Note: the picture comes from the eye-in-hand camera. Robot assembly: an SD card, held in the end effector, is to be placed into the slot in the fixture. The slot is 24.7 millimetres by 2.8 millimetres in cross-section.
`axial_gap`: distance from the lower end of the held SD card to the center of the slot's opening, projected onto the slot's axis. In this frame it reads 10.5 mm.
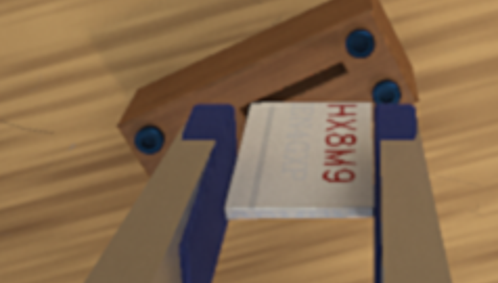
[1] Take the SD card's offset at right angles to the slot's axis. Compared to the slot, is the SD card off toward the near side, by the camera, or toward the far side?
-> Toward the near side, 2.3 mm.
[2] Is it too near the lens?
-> Yes
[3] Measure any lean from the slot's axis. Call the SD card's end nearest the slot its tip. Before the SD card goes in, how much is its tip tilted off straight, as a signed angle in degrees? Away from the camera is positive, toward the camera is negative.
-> -4°
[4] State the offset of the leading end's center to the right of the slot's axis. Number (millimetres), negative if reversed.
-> 4.1
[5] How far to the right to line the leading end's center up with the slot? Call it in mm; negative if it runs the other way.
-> -4.1
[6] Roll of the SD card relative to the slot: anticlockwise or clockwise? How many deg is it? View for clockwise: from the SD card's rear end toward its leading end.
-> Clockwise, 25°
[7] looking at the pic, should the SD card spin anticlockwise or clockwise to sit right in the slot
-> anticlockwise
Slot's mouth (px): [293, 91]
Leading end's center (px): [311, 106]
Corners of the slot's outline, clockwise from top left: [239, 109], [342, 62], [347, 73], [245, 119]
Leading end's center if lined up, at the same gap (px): [289, 115]
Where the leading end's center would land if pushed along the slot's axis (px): [313, 83]
